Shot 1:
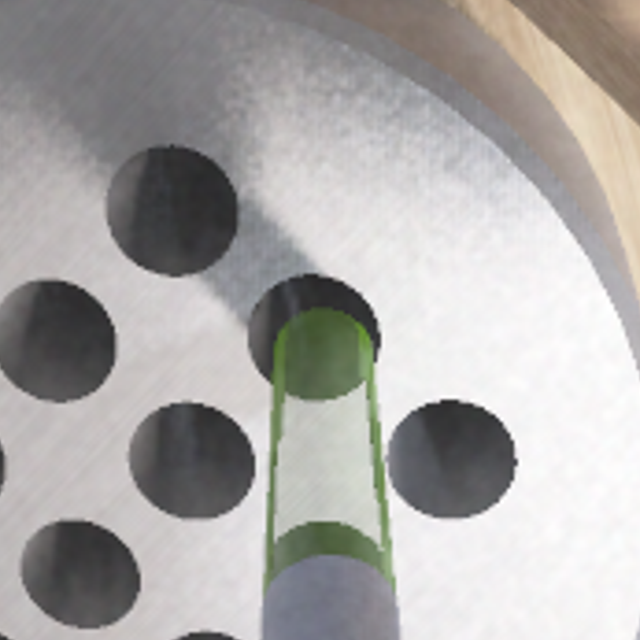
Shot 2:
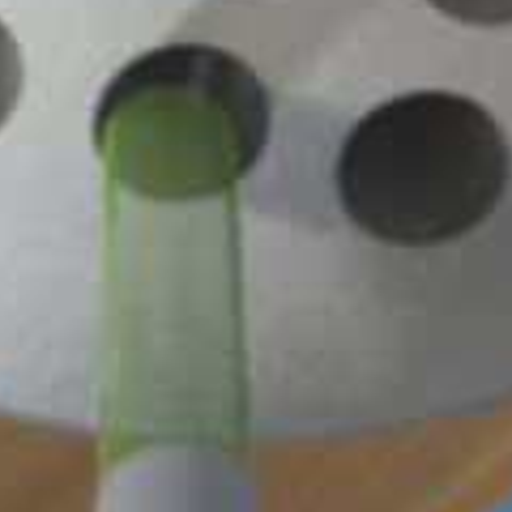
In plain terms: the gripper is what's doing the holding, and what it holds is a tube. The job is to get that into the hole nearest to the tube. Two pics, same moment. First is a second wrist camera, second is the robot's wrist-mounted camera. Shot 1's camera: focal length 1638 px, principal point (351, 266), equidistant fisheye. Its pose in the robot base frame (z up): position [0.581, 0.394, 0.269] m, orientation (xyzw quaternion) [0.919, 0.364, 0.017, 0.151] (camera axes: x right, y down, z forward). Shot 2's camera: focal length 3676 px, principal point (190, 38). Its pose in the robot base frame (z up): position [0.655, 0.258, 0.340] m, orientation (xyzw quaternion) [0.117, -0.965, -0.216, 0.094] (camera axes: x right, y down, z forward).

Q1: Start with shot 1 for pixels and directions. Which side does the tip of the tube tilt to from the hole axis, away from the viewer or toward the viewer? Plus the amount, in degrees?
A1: toward, 1.3°
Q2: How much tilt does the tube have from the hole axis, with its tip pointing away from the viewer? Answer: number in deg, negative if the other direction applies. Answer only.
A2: -1.3
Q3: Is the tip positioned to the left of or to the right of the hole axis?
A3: right
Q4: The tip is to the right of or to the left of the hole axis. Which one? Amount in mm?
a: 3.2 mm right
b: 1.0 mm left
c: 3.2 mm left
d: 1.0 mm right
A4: d
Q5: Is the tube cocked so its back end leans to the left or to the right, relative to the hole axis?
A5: right
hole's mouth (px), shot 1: (313, 338)
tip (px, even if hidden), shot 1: (323, 349)
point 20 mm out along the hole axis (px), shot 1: (285, 431)
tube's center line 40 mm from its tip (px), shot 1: (329, 608)
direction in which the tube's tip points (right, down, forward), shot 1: [-0.03, -0.34, 0.94]
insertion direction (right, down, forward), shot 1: [0.08, -0.29, 0.95]
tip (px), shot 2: (169, 139)
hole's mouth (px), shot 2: (181, 123)
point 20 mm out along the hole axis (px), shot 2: (227, 285)
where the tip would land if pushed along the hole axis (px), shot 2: (165, 126)
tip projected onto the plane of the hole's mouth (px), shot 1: (325, 342)
